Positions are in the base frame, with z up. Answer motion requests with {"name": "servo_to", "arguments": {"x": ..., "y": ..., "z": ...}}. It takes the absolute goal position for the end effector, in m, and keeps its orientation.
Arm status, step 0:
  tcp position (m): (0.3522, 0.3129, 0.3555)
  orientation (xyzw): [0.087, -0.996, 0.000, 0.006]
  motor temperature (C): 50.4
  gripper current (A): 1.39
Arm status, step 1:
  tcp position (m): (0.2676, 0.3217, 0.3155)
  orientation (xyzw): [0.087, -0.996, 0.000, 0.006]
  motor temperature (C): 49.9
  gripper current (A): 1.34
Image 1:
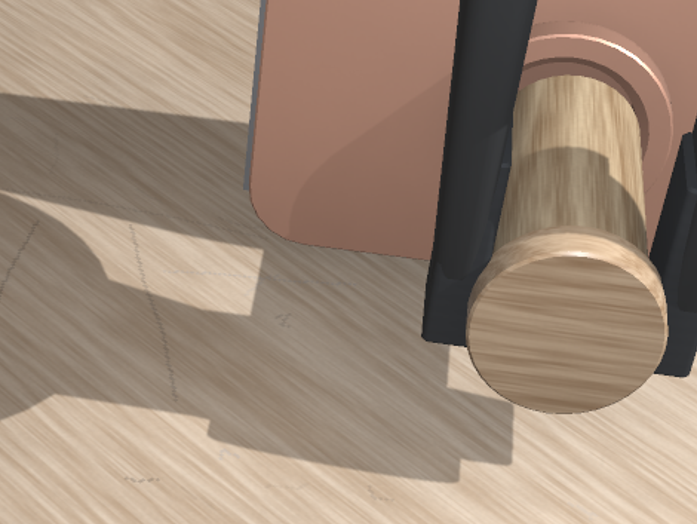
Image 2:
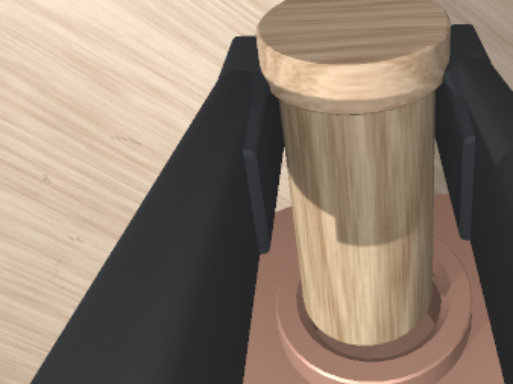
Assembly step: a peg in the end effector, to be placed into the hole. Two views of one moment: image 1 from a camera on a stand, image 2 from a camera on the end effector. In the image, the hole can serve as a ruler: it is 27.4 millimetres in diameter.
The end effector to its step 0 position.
{"name": "servo_to", "arguments": {"x": 0.3522, "y": 0.3129, "z": 0.3555}}
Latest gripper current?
1.34 A
